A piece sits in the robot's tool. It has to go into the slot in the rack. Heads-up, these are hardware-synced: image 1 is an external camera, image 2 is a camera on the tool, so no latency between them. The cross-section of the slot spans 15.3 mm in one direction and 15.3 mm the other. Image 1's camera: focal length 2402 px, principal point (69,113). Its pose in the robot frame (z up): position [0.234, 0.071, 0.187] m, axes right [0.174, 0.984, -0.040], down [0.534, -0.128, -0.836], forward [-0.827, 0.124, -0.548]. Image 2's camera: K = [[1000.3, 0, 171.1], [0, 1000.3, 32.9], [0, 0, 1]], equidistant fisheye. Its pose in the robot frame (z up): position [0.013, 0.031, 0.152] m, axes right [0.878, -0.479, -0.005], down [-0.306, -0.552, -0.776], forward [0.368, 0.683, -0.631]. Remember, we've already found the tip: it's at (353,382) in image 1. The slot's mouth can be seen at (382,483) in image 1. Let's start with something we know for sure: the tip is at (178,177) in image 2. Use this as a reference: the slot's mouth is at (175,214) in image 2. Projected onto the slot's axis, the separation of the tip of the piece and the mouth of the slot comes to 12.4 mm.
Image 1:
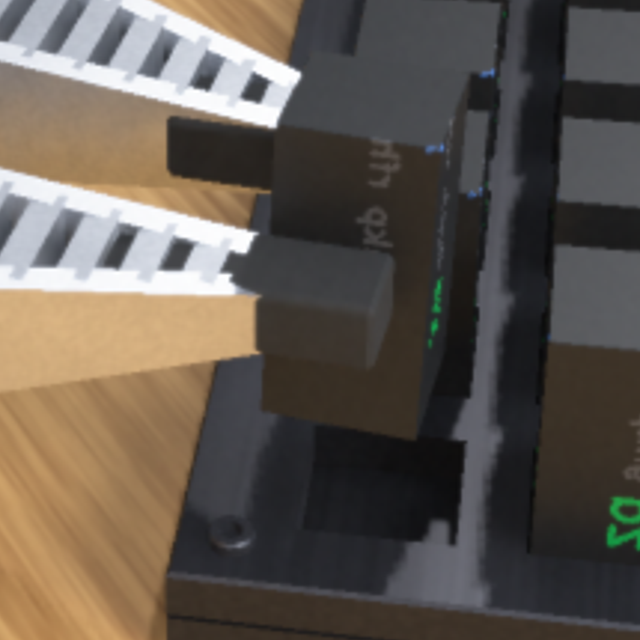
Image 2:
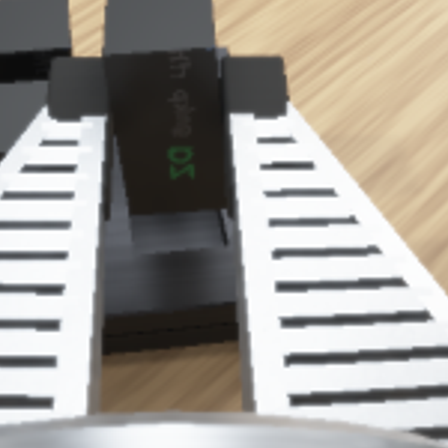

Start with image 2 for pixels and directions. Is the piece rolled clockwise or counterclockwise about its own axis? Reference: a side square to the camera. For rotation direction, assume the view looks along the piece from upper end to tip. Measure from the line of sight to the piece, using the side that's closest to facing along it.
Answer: Clockwise

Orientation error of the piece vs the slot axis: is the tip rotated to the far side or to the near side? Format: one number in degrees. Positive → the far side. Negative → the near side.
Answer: -1

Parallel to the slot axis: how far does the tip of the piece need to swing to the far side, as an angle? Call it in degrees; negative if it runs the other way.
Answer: +1

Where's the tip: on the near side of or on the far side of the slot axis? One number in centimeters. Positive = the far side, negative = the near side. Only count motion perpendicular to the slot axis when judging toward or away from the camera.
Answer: -0.31

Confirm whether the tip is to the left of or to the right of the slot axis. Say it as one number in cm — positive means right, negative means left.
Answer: +0.04

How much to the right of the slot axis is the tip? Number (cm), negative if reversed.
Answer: +0.04

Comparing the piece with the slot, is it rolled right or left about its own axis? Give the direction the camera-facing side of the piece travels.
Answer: Left

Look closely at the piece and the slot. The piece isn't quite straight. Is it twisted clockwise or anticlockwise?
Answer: clockwise

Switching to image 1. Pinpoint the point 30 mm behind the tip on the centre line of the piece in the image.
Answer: (373,107)

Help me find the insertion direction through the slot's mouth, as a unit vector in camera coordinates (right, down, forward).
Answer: [0.04, 0.84, 0.55]

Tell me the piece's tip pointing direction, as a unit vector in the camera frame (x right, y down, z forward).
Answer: [0.00, 0.87, 0.49]

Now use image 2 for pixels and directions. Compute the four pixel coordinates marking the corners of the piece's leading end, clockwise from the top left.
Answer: (131,147), (223,140), (228,209), (129,216)

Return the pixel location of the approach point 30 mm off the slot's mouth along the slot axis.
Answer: (175,78)

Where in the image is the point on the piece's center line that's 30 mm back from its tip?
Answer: (159,22)

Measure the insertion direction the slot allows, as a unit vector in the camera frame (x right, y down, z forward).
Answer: [0.01, 0.78, 0.63]

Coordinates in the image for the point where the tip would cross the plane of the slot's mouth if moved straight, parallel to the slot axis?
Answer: (178,229)

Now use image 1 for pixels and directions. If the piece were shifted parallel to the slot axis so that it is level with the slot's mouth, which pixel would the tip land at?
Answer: (350,480)
